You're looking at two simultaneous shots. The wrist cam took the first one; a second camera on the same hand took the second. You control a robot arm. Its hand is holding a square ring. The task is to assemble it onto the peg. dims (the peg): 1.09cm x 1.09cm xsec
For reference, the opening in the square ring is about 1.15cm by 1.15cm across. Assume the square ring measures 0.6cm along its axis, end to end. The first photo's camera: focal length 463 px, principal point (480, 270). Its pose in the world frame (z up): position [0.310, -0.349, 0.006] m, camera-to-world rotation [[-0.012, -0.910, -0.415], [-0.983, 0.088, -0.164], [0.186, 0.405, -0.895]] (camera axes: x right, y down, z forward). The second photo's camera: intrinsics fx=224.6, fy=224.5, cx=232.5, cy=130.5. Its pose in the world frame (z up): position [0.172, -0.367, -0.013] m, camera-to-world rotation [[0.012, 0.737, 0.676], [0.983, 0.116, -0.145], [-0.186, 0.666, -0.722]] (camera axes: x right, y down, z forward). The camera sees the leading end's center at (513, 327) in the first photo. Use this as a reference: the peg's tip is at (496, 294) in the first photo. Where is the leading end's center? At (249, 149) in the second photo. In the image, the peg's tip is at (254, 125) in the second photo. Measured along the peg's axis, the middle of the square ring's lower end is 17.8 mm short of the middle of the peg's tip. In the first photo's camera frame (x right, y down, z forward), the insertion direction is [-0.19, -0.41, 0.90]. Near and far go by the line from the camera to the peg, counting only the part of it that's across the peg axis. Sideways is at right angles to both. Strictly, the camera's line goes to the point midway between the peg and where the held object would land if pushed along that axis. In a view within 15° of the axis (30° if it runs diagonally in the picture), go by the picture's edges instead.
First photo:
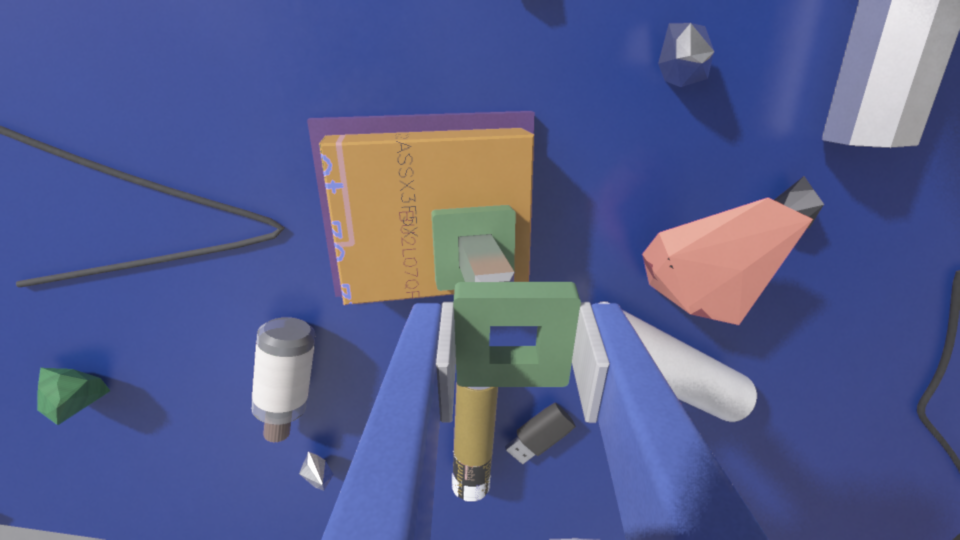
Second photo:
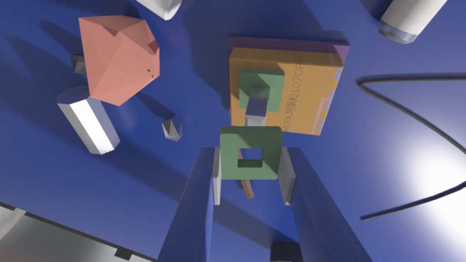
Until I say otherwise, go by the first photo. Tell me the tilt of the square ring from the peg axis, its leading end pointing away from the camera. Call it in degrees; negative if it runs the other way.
-4

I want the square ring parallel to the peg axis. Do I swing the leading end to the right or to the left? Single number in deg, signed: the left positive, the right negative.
13

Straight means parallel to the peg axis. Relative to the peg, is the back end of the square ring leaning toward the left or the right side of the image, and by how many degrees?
Toward the left side, 13 degrees

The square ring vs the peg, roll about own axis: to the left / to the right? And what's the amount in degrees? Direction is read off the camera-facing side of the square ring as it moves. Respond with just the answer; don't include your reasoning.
0 deg
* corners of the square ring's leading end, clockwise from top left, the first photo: (454, 281), (576, 281), (564, 368), (457, 368)
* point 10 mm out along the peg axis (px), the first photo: (504, 312)
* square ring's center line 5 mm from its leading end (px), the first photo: (514, 342)
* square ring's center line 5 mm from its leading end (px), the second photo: (250, 156)
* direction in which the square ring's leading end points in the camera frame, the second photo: [0.00, -0.55, 0.83]
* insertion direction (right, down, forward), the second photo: [0.19, -0.67, 0.72]
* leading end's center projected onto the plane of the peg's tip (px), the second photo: (253, 125)
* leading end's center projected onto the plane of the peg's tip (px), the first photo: (496, 294)

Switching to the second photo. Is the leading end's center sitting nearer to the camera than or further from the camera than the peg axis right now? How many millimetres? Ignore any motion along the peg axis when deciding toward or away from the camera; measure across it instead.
0.0 mm
